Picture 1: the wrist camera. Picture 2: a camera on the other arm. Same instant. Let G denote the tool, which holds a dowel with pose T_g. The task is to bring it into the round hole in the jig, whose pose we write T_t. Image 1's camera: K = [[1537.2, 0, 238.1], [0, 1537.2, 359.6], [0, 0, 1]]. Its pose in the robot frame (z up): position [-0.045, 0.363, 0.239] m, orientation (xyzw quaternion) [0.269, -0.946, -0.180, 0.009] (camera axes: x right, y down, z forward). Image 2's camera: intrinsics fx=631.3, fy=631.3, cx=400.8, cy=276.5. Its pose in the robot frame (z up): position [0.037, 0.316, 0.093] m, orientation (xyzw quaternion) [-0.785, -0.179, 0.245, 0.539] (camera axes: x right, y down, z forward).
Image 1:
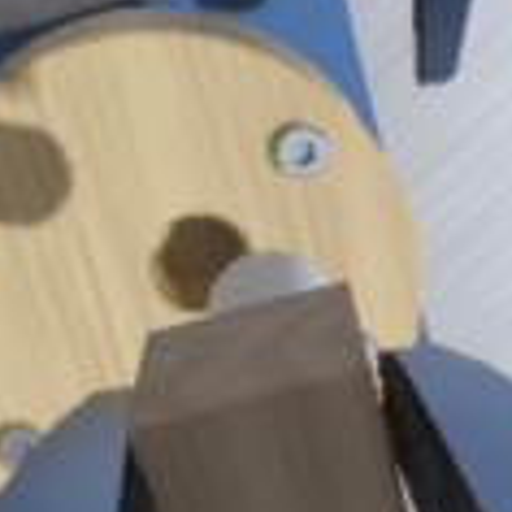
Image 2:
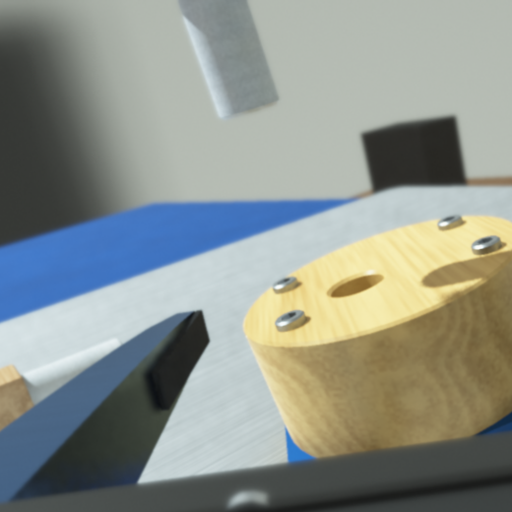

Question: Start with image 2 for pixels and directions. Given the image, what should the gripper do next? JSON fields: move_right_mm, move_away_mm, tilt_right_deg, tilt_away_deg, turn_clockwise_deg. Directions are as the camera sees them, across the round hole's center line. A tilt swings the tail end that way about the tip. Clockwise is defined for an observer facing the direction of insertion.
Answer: {"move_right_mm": 8.2, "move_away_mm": 5.1, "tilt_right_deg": -2, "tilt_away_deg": 2, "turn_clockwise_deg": 0}
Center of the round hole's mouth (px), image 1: [199, 265]
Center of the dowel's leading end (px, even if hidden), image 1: [271, 309]
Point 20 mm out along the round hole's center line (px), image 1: [201, 310]
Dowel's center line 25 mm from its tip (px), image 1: [273, 385]
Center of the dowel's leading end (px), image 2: [251, 111]
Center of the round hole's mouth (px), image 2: [356, 283]
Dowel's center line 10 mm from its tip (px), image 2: [233, 61]
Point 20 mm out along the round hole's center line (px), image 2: [327, 203]
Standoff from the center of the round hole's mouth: 43.8 mm
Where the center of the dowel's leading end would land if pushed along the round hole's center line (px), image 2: [325, 302]
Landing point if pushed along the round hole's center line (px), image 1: [250, 212]
